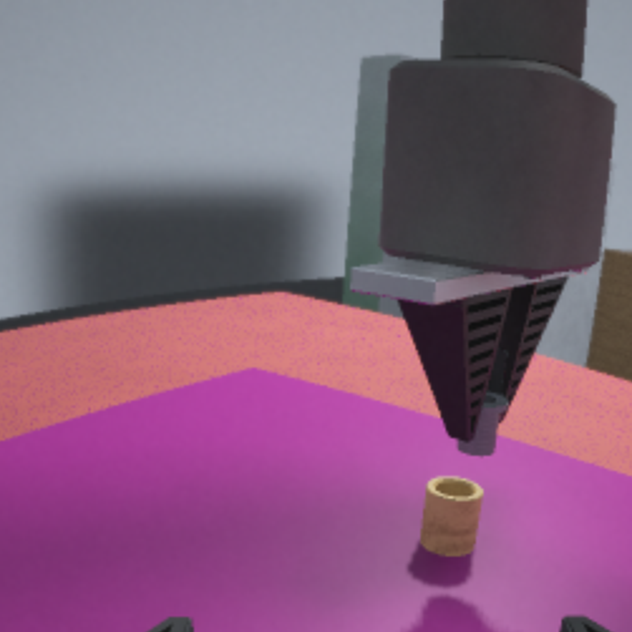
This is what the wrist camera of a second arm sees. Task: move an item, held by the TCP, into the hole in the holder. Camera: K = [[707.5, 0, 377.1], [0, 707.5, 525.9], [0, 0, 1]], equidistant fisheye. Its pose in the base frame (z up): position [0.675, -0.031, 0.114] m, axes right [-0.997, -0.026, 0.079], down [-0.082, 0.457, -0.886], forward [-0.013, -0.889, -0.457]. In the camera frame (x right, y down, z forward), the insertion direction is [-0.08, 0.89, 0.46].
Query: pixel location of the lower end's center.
(475, 448)
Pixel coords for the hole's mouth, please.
(455, 487)
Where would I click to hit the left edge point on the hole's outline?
(435, 484)
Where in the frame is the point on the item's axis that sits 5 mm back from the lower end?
(477, 434)
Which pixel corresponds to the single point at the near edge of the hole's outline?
(453, 495)
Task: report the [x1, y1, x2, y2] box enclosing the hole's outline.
[435, 479, 474, 496]
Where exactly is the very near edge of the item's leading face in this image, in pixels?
(474, 456)
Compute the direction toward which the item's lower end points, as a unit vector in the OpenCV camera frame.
[-0.05, 0.87, 0.48]
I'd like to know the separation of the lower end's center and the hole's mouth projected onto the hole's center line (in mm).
16
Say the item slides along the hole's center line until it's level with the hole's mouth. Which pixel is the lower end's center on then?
(469, 493)
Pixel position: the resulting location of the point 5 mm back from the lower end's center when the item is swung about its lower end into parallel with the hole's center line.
(477, 434)
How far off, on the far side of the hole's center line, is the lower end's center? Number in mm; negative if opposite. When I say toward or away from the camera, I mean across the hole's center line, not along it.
-3
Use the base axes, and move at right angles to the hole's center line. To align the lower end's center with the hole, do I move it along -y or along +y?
-y
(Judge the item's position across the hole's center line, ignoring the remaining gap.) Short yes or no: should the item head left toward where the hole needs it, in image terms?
Yes
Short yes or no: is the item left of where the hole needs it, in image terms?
No
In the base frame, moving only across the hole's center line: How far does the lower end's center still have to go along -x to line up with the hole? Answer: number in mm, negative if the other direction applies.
-4
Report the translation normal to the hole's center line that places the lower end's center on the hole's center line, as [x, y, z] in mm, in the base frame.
[4.5, -3.5, 0.0]
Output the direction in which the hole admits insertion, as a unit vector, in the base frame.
[0.00, 0.00, -1.00]
